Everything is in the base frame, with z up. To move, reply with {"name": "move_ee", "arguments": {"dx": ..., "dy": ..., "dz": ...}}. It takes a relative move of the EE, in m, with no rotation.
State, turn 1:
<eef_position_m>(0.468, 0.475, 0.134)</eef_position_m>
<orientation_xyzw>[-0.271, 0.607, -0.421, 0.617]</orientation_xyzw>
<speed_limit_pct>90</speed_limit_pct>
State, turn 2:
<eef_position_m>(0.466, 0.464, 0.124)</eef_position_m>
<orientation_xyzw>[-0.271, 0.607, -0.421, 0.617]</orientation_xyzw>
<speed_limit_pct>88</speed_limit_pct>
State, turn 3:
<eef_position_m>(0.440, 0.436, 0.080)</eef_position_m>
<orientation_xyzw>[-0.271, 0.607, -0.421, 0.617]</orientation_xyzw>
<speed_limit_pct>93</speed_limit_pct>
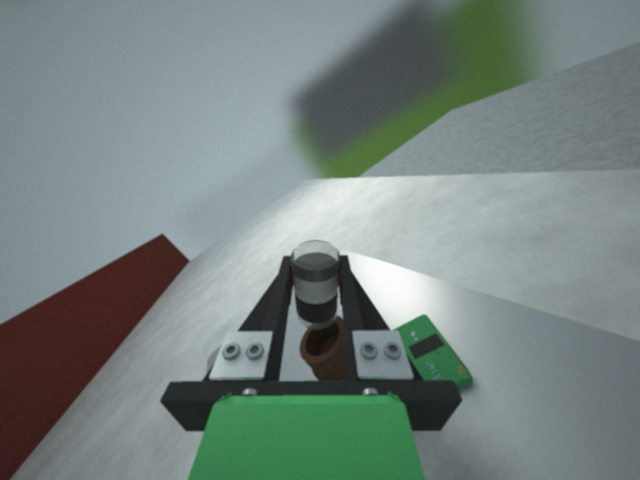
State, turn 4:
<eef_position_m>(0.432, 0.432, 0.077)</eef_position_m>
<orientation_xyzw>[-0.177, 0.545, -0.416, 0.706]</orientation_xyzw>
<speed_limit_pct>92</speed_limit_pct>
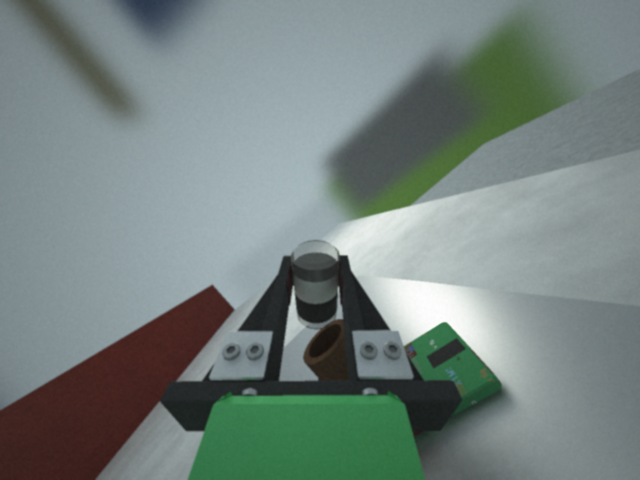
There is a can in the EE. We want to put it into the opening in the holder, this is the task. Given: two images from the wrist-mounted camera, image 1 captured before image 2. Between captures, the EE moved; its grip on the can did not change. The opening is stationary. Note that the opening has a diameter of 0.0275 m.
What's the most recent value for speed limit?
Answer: 92%
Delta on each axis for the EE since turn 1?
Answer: (-0.036, -0.043, -0.057)
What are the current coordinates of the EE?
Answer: (0.432, 0.432, 0.077)
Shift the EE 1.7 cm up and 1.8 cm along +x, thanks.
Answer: {"name": "move_ee", "arguments": {"dx": 0.018, "dy": 0.000, "dz": 0.017}}
